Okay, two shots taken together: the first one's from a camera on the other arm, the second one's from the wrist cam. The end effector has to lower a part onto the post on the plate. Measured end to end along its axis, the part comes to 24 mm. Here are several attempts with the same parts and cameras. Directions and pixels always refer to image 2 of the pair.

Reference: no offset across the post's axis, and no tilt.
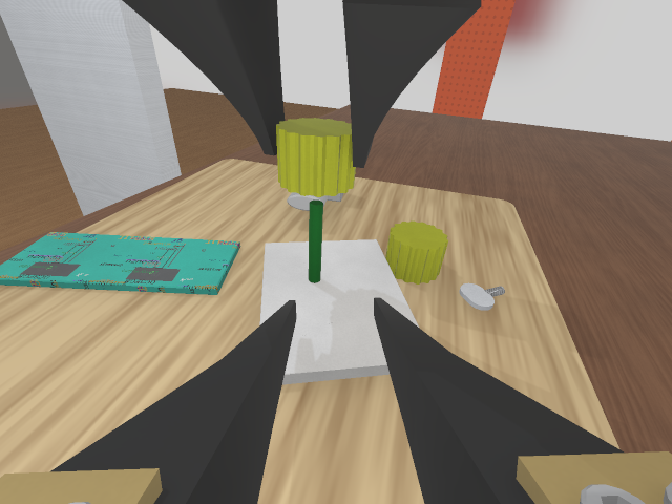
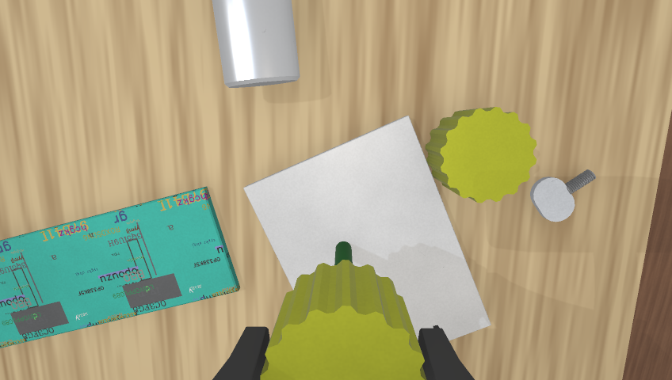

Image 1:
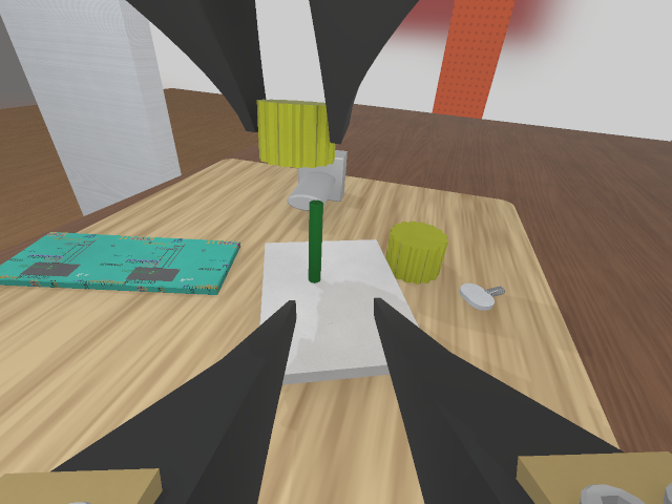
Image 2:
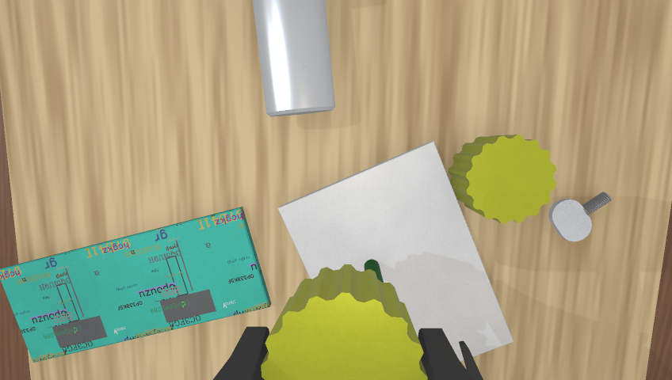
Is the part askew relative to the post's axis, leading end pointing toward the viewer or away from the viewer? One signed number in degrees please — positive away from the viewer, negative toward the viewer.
6
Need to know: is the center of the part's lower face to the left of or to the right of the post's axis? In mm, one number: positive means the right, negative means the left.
-10.5
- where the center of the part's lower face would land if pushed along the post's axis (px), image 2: (346, 299)

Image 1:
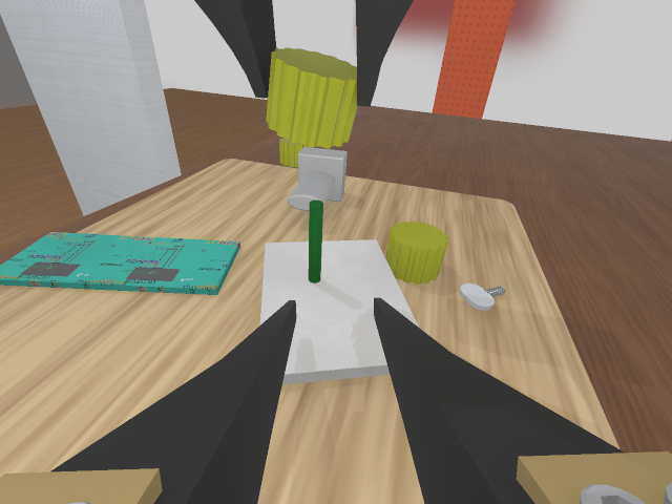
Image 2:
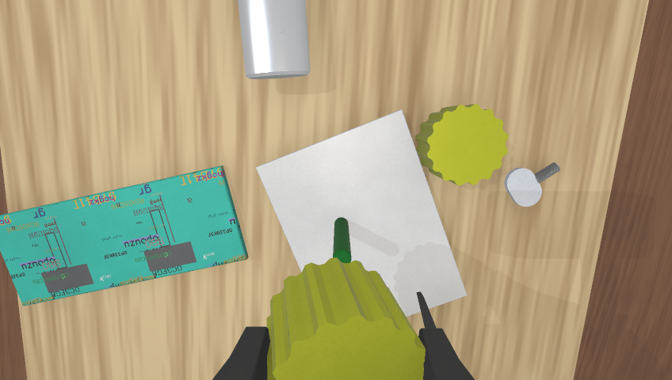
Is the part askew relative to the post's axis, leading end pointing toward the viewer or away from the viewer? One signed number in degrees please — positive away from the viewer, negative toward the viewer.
-6
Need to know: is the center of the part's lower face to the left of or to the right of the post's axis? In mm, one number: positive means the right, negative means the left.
-3.1
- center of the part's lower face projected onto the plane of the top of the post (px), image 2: (333, 266)

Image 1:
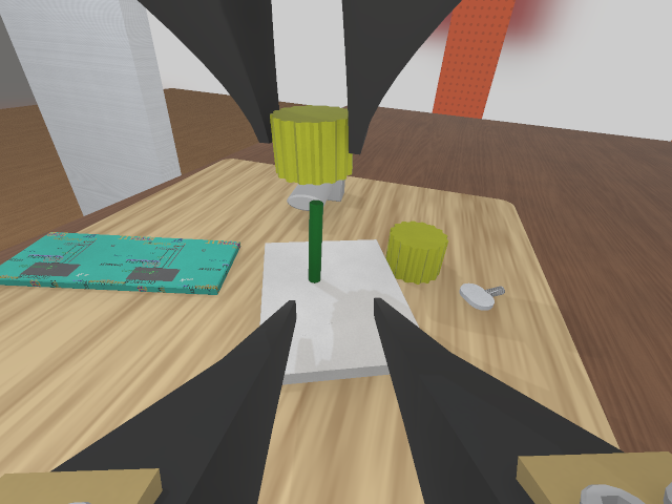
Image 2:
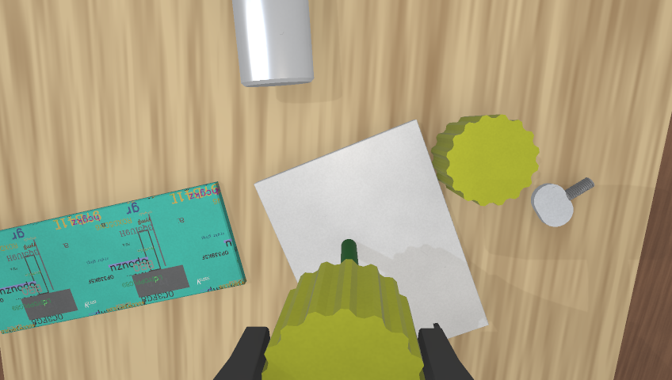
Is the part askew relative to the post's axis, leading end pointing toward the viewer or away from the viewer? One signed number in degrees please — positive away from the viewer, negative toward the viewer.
-2
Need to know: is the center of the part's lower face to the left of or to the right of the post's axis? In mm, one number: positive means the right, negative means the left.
-1.4
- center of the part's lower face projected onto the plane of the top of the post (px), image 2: (346, 292)

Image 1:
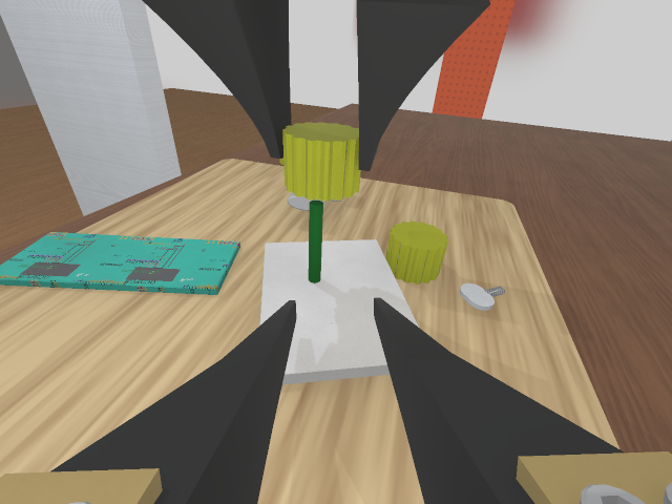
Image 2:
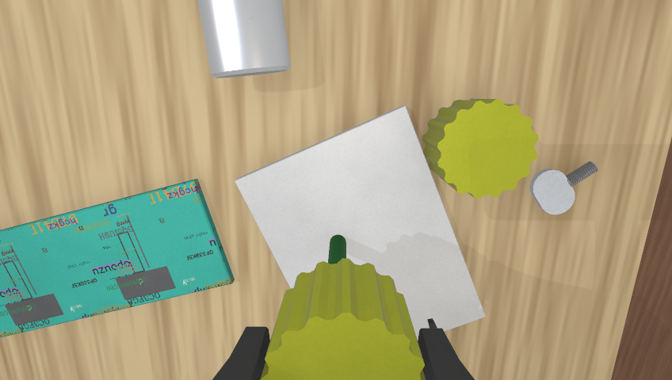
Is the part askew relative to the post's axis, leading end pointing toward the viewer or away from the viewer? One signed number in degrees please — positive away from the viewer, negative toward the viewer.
0
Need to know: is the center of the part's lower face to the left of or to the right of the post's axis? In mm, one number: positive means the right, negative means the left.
2.3
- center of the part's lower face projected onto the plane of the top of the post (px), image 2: (343, 299)

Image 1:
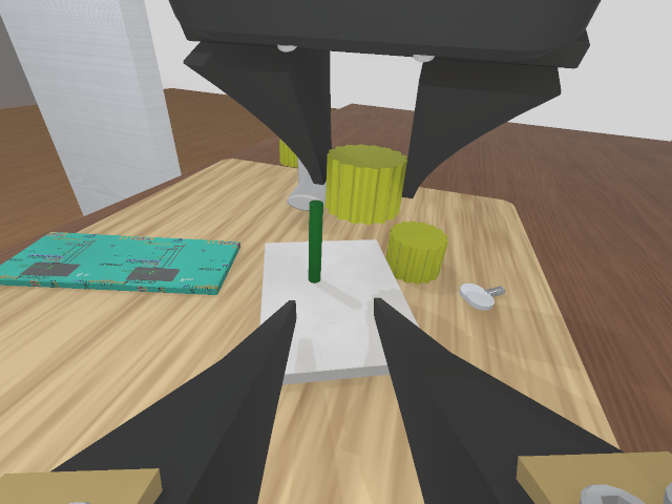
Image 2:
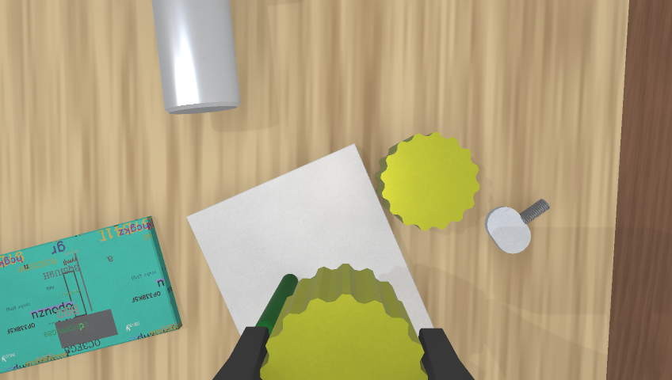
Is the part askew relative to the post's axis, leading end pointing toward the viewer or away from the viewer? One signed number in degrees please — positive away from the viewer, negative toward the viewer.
0
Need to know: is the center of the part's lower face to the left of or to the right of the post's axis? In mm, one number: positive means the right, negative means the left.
19.9
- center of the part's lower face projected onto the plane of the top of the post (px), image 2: (343, 325)
